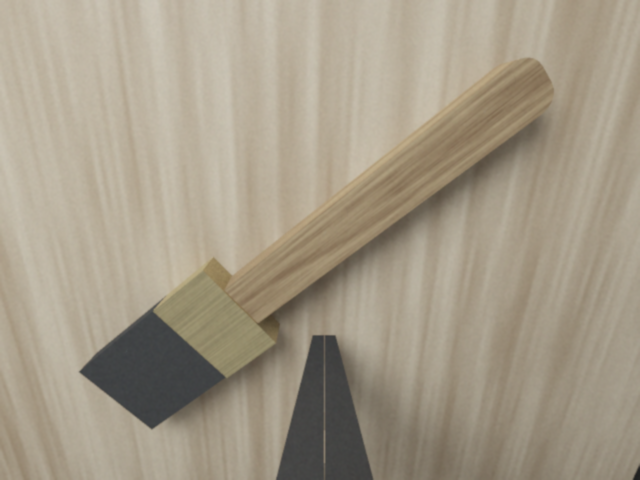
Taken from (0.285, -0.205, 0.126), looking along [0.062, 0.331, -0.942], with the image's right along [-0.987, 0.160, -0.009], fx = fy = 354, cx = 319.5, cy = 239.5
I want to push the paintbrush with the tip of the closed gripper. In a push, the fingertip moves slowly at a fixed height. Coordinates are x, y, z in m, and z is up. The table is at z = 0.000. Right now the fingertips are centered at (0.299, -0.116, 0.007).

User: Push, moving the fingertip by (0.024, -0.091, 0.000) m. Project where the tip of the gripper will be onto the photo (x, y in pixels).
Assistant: (205, 127)

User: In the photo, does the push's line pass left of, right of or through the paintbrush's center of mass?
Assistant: Right of it

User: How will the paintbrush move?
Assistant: It slides, and turns counterclockwise by about 40° (seen from above).
